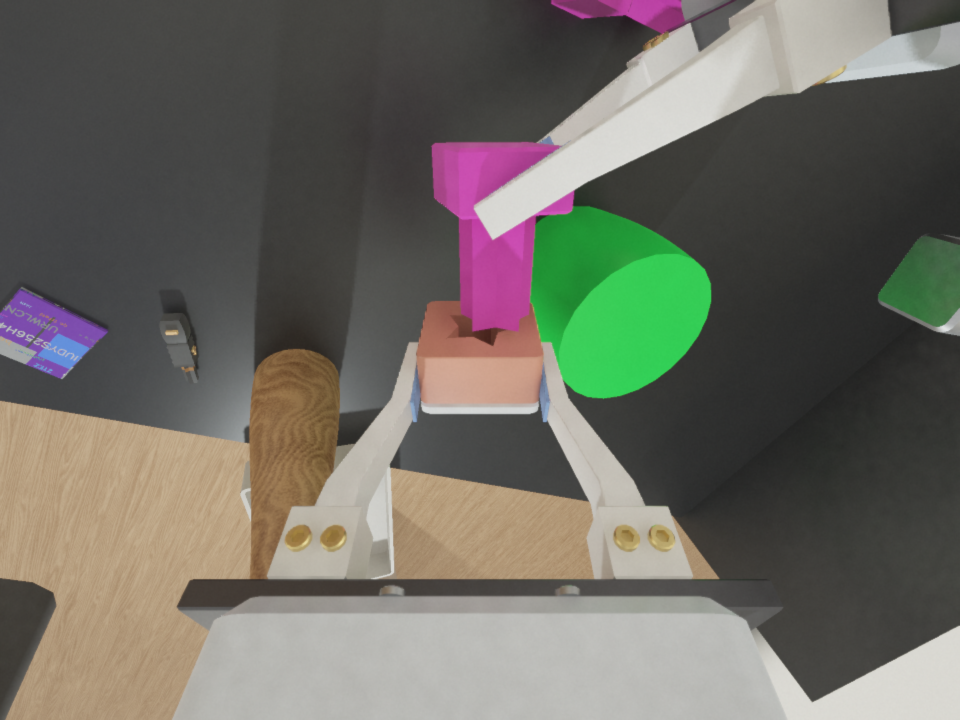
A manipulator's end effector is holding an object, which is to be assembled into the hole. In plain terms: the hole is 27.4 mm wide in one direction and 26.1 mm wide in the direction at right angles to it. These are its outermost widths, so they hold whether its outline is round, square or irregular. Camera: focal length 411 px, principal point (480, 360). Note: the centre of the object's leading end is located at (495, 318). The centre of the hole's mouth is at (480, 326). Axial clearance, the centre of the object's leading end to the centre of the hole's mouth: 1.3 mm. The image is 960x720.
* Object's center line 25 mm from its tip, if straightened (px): (496, 252)
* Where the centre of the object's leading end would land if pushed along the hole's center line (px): (494, 321)
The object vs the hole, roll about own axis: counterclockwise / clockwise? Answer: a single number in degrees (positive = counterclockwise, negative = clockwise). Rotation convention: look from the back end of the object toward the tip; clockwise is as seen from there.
17
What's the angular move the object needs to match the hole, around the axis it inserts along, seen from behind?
17 degrees clockwise
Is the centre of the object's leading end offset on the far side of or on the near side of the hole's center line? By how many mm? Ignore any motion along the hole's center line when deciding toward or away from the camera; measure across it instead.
3.4 mm to the far side
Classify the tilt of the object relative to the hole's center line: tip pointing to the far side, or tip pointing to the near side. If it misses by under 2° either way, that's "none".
Near side
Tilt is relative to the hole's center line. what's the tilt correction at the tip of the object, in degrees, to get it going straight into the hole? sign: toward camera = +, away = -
-5°
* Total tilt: 5°
